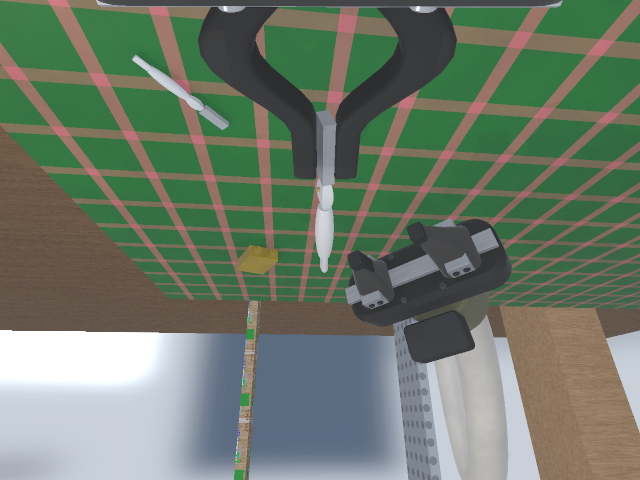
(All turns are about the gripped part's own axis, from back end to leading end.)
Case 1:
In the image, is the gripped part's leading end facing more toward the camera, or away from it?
away
